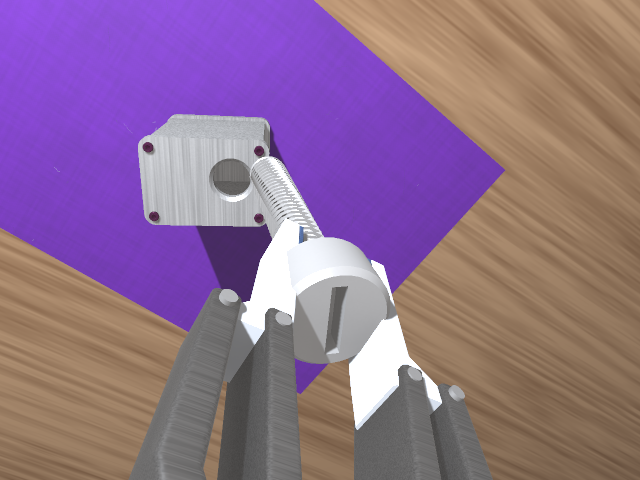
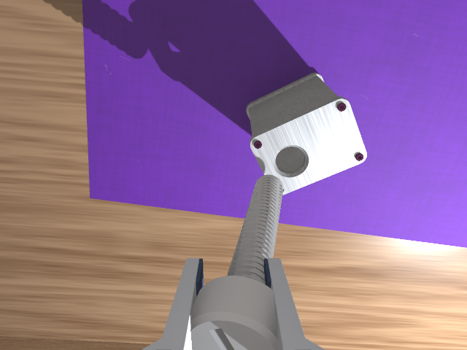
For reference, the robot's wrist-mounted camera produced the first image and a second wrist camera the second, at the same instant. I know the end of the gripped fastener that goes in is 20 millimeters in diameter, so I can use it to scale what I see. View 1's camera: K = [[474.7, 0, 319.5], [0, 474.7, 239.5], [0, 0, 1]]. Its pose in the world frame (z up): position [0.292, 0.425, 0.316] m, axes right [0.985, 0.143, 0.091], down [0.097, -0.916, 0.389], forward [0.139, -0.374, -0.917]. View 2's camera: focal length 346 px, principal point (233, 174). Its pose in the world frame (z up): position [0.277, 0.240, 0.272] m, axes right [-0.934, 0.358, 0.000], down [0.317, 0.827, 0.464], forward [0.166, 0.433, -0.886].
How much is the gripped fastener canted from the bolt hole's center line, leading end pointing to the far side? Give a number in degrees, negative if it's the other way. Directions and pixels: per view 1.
-4.1

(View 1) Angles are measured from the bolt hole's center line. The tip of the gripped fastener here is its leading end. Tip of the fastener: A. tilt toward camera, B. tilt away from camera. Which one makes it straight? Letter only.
B

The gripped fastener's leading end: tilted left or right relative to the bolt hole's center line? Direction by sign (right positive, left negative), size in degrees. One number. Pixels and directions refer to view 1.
-10.8

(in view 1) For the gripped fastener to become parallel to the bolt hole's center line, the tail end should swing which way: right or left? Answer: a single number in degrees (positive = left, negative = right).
10.8

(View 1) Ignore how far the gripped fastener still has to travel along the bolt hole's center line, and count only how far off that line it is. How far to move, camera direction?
10 mm away from the camera.

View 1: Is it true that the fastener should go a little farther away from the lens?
Yes
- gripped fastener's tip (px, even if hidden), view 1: (267, 173)
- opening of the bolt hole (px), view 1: (231, 180)
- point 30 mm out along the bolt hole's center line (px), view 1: (226, 196)
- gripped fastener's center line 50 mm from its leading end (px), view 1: (285, 212)
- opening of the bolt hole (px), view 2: (290, 161)
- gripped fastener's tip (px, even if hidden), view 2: (269, 186)
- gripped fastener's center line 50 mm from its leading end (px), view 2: (259, 228)
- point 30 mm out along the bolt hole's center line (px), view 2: (297, 182)
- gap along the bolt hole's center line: 9 mm
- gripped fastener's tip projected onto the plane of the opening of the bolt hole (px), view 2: (268, 180)
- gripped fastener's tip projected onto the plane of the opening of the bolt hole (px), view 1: (267, 169)

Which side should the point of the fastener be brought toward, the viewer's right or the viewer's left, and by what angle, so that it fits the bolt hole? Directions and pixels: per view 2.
The viewer's left, 10.8°

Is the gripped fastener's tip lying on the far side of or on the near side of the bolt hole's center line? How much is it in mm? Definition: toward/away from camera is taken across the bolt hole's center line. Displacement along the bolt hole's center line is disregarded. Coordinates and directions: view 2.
far side, 10 mm

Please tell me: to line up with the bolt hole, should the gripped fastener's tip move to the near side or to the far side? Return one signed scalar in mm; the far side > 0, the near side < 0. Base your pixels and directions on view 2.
-10
